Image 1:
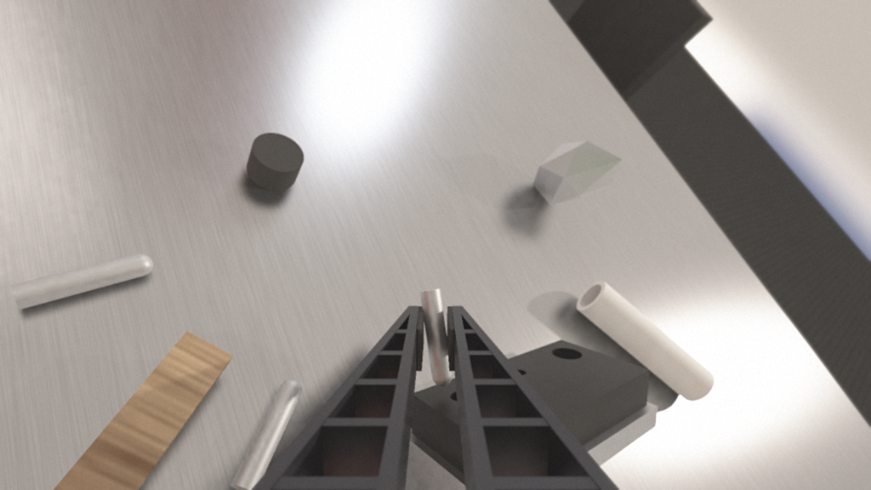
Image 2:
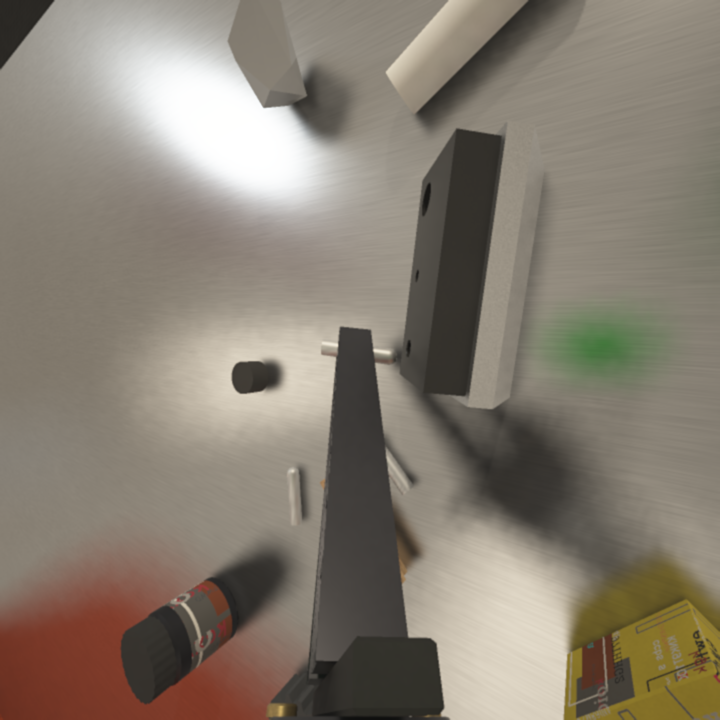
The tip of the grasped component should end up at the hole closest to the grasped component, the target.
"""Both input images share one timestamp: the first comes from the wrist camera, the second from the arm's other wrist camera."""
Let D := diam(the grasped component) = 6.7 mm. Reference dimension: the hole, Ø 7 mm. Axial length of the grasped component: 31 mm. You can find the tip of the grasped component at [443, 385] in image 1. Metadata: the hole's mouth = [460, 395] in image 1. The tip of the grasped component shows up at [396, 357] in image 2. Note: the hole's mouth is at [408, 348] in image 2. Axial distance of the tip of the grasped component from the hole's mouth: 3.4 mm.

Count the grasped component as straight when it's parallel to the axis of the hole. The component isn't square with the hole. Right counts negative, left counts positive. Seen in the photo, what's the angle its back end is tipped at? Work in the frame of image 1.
9°
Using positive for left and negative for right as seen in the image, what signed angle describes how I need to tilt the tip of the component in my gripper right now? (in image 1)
9°
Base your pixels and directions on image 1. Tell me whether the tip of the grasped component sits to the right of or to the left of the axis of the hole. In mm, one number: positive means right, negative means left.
-6
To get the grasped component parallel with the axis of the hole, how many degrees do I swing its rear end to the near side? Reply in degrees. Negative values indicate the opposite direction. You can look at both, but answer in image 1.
13
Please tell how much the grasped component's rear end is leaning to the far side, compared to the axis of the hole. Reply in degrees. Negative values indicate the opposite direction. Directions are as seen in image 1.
13
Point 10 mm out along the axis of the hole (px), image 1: [461, 366]
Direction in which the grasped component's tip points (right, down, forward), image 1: [0.14, 0.99, -0.08]
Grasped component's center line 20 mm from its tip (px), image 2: [349, 350]
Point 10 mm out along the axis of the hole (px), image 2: [383, 346]
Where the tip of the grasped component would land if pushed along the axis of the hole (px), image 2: [405, 358]
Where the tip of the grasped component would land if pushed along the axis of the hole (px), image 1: [443, 395]
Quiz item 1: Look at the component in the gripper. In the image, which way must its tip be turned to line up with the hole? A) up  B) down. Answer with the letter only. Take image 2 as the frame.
A
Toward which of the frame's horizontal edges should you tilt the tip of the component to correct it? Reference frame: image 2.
Toward the top edge
